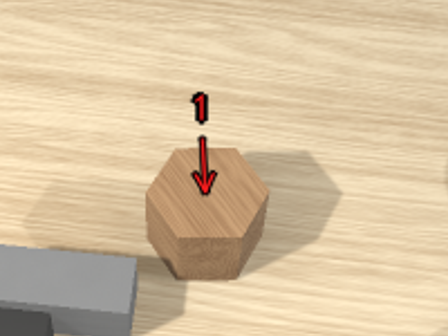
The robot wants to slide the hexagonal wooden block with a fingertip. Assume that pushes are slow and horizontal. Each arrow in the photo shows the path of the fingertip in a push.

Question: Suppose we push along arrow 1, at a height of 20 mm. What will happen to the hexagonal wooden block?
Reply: It slides along with almost no turn.
